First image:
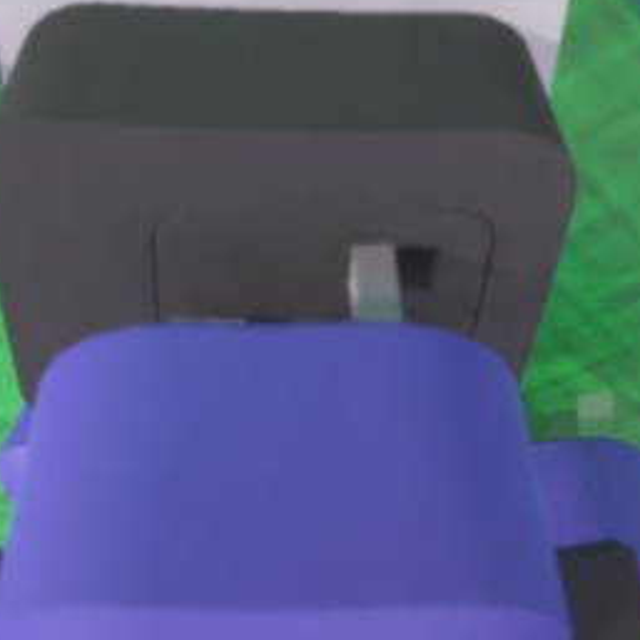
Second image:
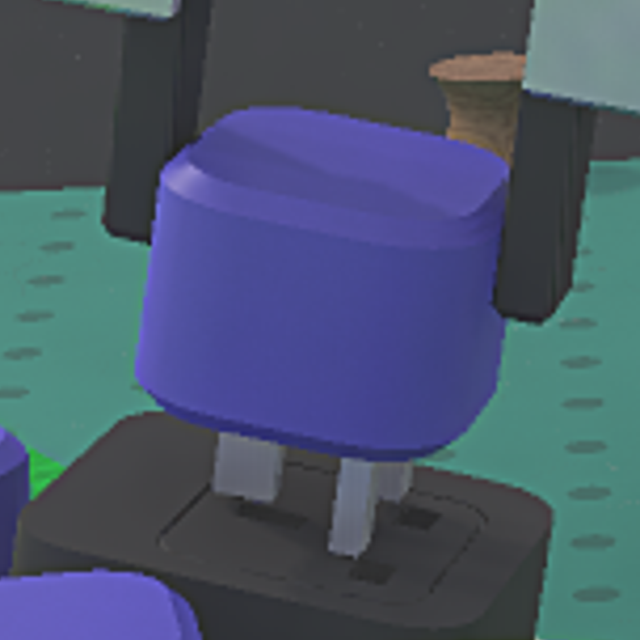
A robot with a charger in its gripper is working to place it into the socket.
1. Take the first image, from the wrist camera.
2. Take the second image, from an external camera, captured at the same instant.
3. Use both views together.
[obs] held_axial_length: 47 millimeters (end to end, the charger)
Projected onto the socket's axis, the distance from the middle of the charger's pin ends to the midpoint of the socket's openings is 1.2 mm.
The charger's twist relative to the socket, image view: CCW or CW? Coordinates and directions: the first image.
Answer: CCW
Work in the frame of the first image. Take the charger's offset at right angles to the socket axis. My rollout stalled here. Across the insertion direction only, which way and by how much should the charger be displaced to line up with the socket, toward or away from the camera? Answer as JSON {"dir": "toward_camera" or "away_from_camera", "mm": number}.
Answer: {"dir": "away_from_camera", "mm": 2.7}
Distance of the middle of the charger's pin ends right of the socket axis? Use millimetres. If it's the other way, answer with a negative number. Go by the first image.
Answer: -4.3
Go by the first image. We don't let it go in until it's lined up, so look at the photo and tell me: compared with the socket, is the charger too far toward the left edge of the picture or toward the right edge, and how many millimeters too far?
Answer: Toward the left edge, 4.3 mm
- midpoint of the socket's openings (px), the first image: (317, 333)
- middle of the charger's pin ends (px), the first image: (278, 327)
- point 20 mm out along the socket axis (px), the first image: (323, 478)
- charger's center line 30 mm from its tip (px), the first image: (278, 563)
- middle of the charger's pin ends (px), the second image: (299, 506)
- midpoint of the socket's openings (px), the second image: (325, 528)
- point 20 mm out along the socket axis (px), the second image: (346, 383)
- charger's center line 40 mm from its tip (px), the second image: (341, 215)
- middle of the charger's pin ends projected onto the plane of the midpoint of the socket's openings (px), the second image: (298, 515)
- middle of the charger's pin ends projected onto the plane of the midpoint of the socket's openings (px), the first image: (278, 319)
